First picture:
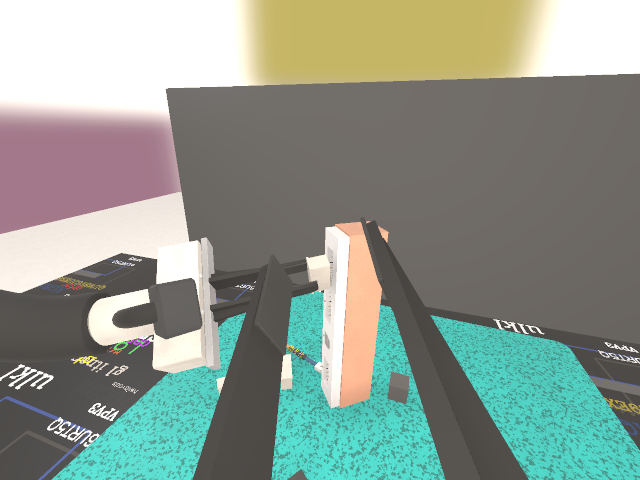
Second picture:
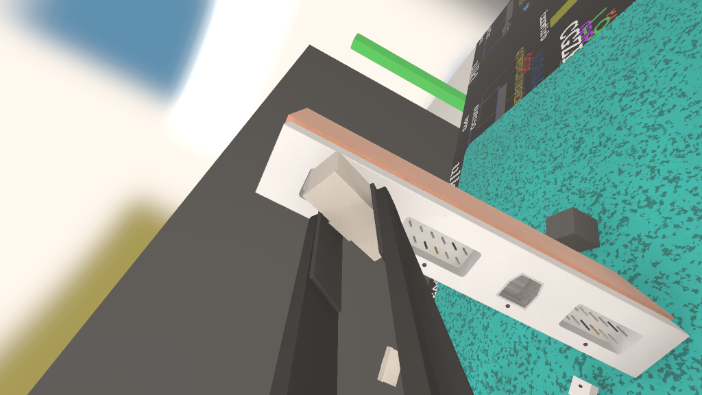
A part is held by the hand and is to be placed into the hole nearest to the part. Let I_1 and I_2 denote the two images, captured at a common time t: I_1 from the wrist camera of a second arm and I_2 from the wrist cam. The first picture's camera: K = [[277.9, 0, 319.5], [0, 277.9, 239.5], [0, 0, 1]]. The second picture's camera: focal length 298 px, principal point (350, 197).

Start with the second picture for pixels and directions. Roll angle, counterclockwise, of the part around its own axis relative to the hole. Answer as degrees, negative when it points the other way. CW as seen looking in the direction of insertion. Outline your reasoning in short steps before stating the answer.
Across its leading end, its midline runs from (342, 202) to (368, 183)
Matched to the hole, that would run from (347, 205) to (363, 179)
So it's rolled about 23° clockwise
=> -23
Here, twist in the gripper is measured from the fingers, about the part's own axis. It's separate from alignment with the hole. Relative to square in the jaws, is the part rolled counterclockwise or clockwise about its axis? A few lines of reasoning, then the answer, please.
Across its leading end, its midline runs from (342, 202) to (368, 183)
Square in the fingers, that would run from (340, 199) to (371, 186)
So it's rolled about 15° counterclockwise
=> counterclockwise
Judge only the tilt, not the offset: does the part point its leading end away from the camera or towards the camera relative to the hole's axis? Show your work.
If it were straight, the part would be seen about 20° from end-on
It's seen about 31° from end-on
Its rear end leans 31 - 20 = 11° away from the camera, so its leading end points towards the camera
=> towards
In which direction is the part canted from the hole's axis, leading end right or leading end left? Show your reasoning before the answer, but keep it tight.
Leading end at (355, 192)
10 mm back along its center line: (356, 206)
If it were straight, that would be at (354, 201)
The difference has a component of 2.9 px right
At about 2.56 px/mm, that's 2.9 / 2.56 = 1.1 mm
Its rear end leans asin(1.1 / 10) = 6° that way, so its leading end points left
=> left
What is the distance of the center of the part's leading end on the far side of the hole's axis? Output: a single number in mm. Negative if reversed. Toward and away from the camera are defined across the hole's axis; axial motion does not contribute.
-6.8
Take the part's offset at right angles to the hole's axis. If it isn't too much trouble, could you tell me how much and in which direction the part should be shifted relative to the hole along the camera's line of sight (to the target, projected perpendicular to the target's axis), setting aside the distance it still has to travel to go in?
6.8 mm away from the camera
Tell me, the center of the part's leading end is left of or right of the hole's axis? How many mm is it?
right, 3.6 mm
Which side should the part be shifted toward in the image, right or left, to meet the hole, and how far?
Left, 3.6 mm
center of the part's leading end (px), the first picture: (328, 271)
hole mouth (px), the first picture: (329, 266)
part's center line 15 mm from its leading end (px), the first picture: (313, 275)
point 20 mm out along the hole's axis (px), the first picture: (311, 269)
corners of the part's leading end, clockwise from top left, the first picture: (326, 253), (330, 264), (330, 288), (327, 277)
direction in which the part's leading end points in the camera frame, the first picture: [0.97, -0.20, 0.14]
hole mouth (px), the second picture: (345, 202)
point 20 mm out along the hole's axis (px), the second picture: (340, 221)
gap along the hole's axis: 4.3 mm
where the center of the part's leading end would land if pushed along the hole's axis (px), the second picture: (355, 189)
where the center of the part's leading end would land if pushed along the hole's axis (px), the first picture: (332, 271)
